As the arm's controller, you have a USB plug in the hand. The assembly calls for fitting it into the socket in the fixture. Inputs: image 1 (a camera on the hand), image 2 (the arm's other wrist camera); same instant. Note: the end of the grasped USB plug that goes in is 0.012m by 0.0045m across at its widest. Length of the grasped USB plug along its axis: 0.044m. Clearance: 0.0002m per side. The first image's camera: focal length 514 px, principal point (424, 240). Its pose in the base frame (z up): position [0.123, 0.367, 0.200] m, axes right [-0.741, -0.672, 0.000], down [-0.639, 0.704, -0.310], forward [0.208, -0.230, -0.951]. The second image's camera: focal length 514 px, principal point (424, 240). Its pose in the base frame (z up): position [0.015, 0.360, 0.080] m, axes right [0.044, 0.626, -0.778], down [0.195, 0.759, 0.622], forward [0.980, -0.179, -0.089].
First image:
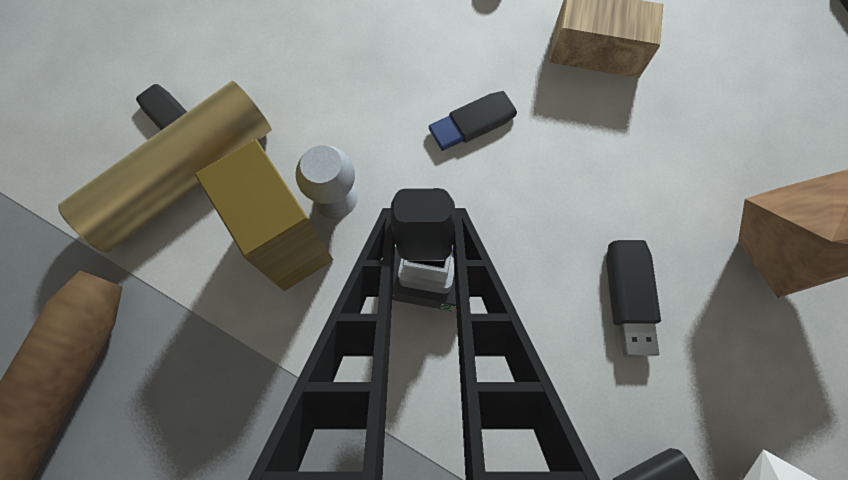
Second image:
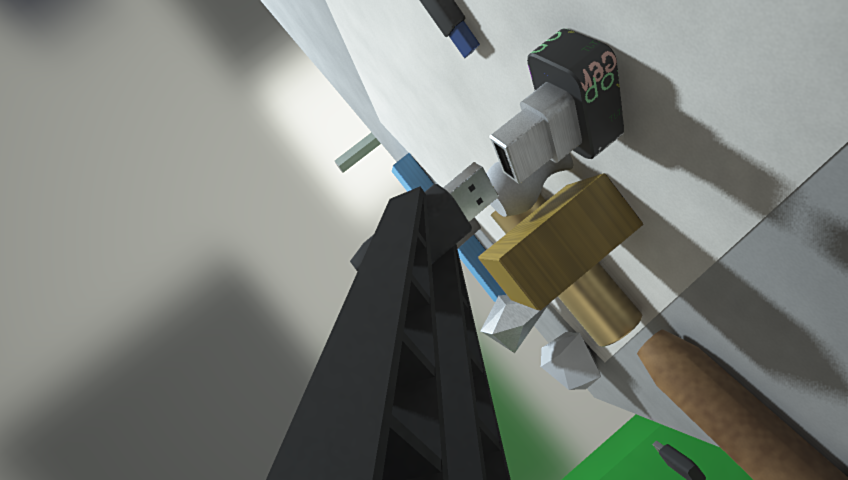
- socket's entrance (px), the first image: (427, 258)
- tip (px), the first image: (425, 254)
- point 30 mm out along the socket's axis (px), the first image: (427, 228)
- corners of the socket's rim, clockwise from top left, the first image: (410, 248), (446, 254), (444, 268), (407, 261)
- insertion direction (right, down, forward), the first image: [0.00, 0.31, 0.95]
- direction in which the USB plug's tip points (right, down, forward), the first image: [0.02, 0.30, 0.95]
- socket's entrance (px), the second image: (504, 160)
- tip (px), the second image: (486, 179)
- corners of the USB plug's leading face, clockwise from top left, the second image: (473, 161), (482, 166), (499, 196), (490, 191)
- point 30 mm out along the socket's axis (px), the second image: (421, 226)
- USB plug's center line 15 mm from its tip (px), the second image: (446, 213)
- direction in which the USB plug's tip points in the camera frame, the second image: [0.76, -0.64, 0.09]
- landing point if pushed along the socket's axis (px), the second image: (506, 163)
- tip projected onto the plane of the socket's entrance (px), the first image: (425, 260)
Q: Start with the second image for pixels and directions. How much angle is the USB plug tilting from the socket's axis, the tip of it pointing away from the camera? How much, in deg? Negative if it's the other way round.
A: 0
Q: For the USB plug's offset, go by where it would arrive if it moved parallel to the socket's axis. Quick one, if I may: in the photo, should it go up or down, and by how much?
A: Up, 1.0 mm
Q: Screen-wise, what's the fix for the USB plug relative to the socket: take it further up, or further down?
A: Take it further up on the screen.
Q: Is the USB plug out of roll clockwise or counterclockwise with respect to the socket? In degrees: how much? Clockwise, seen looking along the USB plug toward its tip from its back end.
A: 11° counterclockwise
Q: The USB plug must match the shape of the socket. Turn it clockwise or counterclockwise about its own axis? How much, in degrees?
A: 11° clockwise
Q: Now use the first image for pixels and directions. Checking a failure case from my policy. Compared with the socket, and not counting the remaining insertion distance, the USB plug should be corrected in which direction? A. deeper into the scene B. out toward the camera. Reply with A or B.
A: A
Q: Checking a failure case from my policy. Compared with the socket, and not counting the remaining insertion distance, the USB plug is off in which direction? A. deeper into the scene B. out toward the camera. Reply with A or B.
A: B
